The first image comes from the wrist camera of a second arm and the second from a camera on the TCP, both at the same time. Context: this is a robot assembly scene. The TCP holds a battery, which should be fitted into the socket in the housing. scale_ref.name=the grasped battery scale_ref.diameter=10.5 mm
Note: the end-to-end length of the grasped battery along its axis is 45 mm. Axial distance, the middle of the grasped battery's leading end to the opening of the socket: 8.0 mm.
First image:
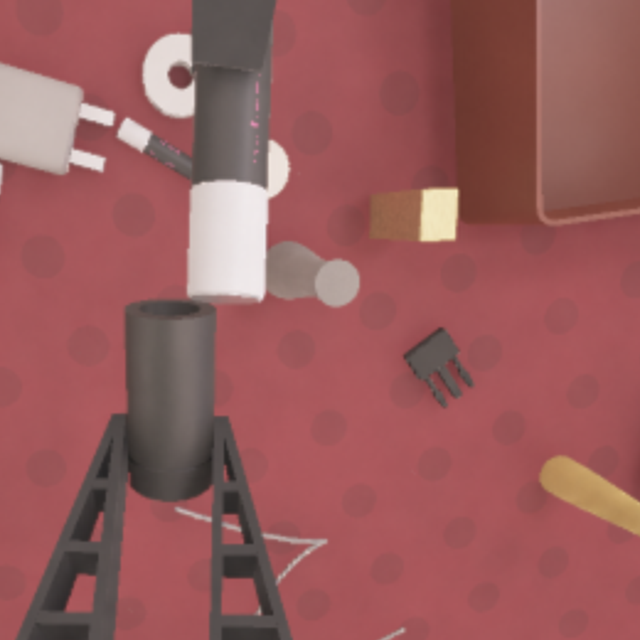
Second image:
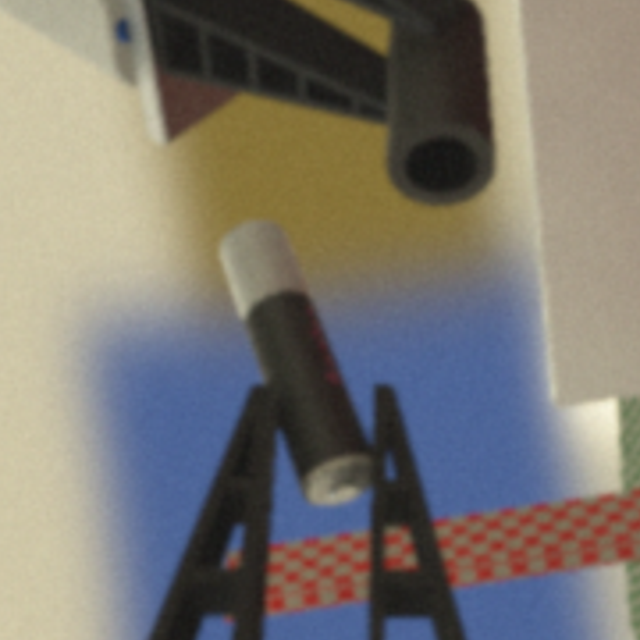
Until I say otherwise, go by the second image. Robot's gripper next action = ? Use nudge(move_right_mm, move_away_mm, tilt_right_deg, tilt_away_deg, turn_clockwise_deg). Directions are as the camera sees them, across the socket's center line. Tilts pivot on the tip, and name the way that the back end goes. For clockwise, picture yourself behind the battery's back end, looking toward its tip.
nudge(27.7, -10.7, -20, 0, 0)
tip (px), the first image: (225, 299)
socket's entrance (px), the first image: (170, 308)
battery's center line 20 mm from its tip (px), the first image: (230, 153)
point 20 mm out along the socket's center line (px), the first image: (169, 192)
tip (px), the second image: (253, 243)
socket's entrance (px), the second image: (441, 166)
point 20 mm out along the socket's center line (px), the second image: (444, 264)
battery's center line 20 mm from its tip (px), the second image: (289, 342)
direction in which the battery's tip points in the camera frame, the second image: [-0.34, -0.76, 0.55]
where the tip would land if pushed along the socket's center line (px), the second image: (257, 207)
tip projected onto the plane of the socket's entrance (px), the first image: (224, 355)
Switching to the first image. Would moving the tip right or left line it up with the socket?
left
